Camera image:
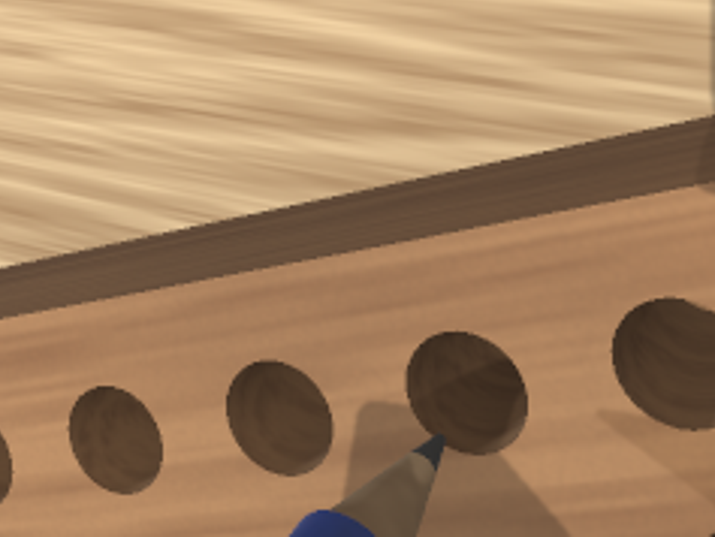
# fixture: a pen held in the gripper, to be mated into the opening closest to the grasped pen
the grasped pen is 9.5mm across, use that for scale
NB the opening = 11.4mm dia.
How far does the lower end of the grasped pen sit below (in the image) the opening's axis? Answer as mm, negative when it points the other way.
-0.2

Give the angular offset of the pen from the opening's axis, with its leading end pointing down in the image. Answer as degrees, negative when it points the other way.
-15

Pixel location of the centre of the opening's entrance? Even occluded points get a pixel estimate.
(465, 392)

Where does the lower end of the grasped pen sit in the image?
(440, 438)

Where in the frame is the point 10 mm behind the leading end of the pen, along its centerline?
(387, 512)

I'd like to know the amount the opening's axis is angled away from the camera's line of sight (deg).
26°

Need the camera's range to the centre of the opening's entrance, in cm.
14.1 cm

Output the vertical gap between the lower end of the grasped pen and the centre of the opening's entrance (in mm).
10.7 mm

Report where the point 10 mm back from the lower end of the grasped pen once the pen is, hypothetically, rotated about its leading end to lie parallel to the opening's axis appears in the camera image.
(406, 489)

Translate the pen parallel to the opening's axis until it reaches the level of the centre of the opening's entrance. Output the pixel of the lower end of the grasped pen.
(471, 392)
